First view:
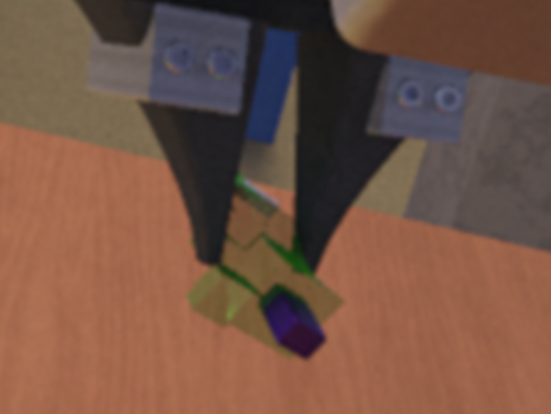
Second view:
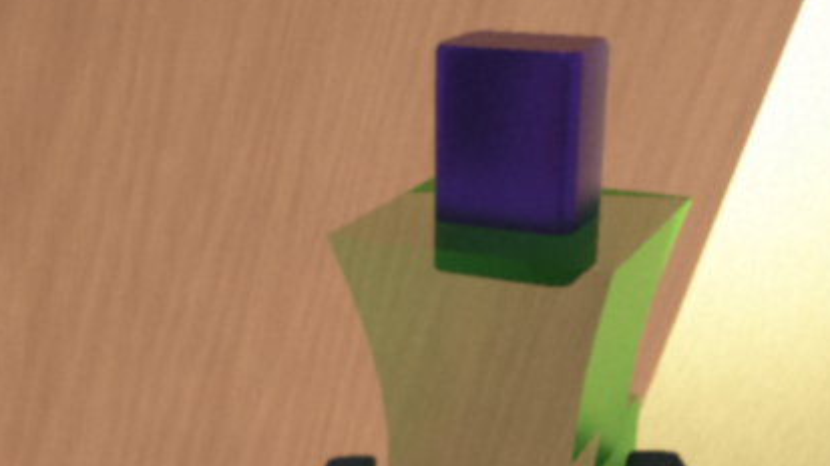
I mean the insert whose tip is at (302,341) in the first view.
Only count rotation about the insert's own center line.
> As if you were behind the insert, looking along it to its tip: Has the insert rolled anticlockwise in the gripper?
Yes
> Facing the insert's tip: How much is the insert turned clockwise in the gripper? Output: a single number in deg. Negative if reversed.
+27
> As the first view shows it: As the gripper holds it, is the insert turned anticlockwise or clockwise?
Clockwise
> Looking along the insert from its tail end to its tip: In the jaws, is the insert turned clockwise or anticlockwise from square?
Anticlockwise
